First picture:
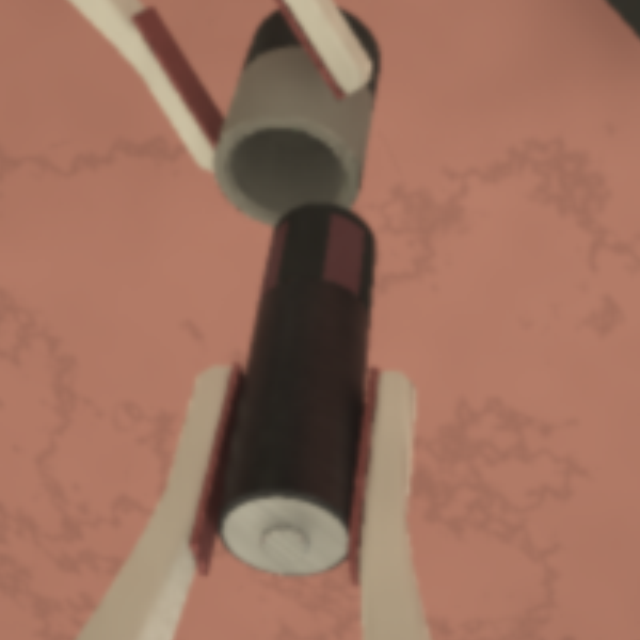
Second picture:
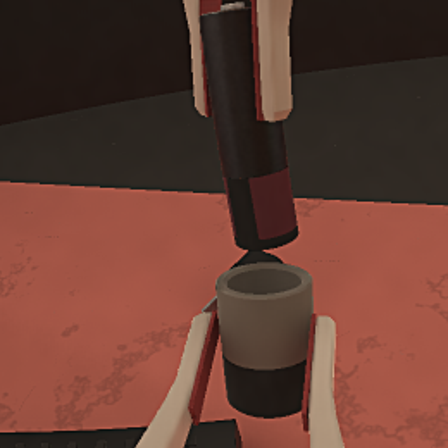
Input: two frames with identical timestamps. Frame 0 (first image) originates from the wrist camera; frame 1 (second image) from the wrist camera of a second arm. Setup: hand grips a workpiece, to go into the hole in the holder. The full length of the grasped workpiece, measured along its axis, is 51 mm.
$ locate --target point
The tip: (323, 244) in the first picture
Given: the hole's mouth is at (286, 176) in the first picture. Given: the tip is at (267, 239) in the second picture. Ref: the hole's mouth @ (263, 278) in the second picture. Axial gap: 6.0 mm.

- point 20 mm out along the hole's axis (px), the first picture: (261, 282)
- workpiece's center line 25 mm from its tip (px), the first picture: (306, 371)
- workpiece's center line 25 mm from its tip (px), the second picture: (249, 128)
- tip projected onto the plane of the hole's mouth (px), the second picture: (268, 264)
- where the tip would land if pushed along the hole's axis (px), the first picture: (329, 214)
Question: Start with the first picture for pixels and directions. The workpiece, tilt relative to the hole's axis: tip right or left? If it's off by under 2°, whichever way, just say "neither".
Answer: neither
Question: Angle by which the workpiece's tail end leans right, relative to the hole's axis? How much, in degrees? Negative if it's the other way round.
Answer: 1.2
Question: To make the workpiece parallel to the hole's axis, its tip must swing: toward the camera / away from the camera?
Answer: toward
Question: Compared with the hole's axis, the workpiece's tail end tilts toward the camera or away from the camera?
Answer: toward
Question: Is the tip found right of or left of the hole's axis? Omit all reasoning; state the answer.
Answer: right
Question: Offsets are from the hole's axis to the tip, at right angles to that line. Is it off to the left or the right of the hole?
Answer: right
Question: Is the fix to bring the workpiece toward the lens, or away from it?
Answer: Toward the lens, 5 mm.
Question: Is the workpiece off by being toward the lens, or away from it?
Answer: Away from the lens, 5 mm.
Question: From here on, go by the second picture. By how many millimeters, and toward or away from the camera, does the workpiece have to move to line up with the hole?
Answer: 9 mm toward the camera.
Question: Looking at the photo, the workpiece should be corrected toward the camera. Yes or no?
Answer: Yes
